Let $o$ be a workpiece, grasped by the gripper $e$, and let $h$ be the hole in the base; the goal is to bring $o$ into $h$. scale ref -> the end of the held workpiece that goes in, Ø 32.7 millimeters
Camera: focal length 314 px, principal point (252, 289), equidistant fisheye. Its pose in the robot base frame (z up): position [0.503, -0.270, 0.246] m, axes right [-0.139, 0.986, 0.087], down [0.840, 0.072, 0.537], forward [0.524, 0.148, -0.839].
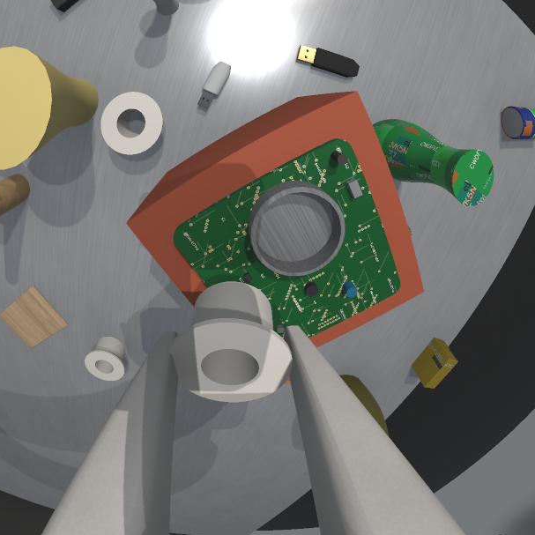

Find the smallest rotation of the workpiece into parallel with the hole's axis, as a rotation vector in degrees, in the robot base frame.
[-4, -4, 0]
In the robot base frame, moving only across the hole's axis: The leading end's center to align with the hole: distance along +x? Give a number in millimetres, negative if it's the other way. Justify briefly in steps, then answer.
Move right ≈ 34.4 mm, along [-0.36, 0.93, 0.00]
Move farther from the camera ≈ -23.9 mm, along [0.93, 0.36, 0.00]
x: 34.4 × -0.36 + -23.9 × 0.93 = -34.6 mm
=> -34.6
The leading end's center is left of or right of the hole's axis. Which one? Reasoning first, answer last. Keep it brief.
Leading end at (232, 313), hole at (299, 234)
Gap along the axis ≈ 8.7 mm
Pushed straight in, it lands at (232, 301)
Its miss has a component of 81.8 px left
Scale that way ≈ 2.38 px/mm
Offset = 81.8 / 2.38 = 34.4 mm
=> Left
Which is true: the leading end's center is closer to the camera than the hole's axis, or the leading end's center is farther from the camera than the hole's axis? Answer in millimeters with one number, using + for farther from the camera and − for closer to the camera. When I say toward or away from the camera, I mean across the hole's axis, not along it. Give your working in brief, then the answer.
Leading end at (232, 313), hole at (299, 234)
Gap along the axis ≈ 8.7 mm
Pushed straight in, it lands at (232, 301)
Its miss has a component of 49.4 px farther from the camera
Scale that way ≈ 2.06 px/mm
Offset = 49.4 / 2.06 = 24.0 mm
=> 24.0
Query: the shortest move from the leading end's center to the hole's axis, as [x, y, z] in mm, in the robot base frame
[-34.7, 23.5, 0.0]
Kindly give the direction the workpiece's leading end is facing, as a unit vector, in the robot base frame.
[-0.08, 0.06, -1.00]
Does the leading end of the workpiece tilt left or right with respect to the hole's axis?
Right
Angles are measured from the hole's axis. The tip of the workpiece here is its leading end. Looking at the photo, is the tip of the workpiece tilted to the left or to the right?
To the right.
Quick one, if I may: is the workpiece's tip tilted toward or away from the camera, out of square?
Toward
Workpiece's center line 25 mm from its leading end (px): (230, 358)
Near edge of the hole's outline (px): (292, 193)
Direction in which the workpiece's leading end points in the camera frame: [-0.01, -0.59, 0.80]
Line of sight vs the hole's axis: 26°
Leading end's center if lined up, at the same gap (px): (304, 243)
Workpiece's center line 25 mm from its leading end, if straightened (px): (235, 355)
